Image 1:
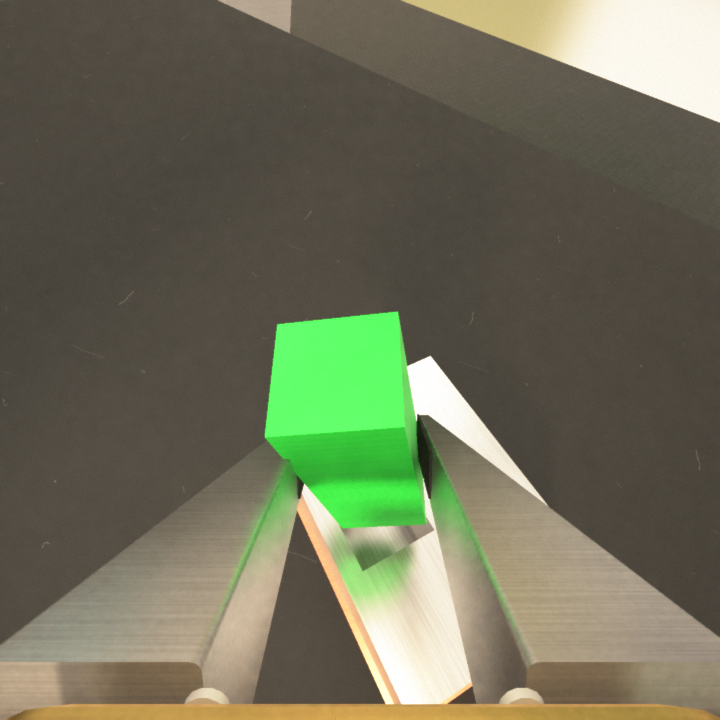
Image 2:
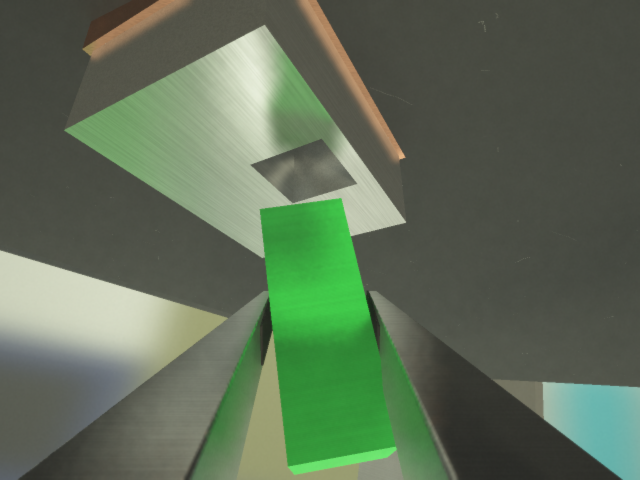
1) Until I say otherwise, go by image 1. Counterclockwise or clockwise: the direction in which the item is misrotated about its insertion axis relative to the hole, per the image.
clockwise
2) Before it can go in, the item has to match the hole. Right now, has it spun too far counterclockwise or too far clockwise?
clockwise
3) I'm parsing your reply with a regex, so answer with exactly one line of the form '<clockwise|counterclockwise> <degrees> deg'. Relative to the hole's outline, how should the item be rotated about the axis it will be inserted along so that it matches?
counterclockwise 28.3 deg
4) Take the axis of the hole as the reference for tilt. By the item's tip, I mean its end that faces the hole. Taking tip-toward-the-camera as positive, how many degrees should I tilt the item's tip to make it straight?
5.8 degrees
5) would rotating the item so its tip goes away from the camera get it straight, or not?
no
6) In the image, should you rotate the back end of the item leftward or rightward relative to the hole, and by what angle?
Rightward, 8.8°
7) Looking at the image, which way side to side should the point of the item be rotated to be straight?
Left
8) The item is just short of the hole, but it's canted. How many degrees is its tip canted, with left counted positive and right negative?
-8.8°
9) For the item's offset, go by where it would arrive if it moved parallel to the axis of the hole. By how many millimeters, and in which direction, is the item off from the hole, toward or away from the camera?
3.0 mm away from the camera
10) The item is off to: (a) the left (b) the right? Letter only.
b
